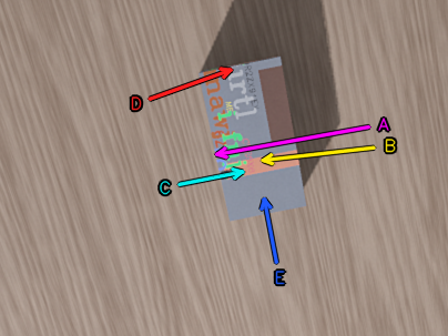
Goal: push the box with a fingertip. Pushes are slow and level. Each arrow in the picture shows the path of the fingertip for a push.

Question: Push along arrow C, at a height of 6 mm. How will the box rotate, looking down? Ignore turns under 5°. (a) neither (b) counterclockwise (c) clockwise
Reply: b
